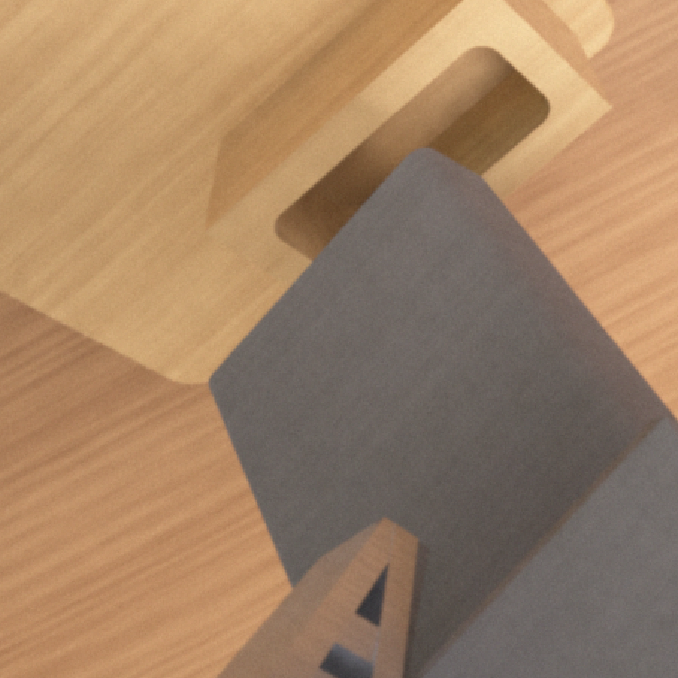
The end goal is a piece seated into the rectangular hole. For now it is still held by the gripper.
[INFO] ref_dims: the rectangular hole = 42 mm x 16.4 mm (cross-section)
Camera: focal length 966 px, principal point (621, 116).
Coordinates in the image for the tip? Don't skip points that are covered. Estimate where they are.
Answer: (348, 275)

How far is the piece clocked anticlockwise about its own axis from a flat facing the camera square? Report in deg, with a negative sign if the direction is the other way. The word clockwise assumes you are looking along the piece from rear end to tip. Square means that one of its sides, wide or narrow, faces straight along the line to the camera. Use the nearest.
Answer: 27

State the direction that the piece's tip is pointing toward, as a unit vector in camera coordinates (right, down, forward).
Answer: [-0.56, -0.55, 0.62]

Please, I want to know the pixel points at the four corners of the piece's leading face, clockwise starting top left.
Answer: (415, 147), (476, 181), (286, 392), (210, 375)

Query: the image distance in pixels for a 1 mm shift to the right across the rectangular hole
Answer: 7.2

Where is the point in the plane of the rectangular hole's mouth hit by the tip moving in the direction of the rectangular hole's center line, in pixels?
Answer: (346, 194)

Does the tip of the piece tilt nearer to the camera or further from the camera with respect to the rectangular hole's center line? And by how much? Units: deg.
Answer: nearer, 8 deg

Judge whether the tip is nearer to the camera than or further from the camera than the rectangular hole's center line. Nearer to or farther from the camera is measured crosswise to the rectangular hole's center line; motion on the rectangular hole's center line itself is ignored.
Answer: further

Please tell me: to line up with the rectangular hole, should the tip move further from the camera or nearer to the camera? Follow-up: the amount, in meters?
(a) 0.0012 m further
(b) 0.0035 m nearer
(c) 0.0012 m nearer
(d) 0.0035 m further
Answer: b

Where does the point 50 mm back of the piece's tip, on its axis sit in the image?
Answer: (553, 620)

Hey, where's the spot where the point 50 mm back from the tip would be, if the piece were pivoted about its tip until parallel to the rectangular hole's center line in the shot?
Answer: (357, 655)

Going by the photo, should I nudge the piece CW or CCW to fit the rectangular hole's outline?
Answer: Nudge it 2° CW.

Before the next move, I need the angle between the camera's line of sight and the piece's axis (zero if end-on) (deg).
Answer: 49 deg

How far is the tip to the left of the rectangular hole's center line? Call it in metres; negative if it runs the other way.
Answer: 0.0095

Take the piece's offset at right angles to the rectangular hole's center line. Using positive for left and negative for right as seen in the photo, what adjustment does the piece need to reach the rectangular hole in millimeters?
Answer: -9.5 mm

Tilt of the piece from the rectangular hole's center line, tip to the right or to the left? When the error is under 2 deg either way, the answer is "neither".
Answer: left

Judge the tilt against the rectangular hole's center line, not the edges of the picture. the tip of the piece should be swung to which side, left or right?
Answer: right

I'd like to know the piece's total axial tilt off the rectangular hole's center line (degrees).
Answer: 22 deg
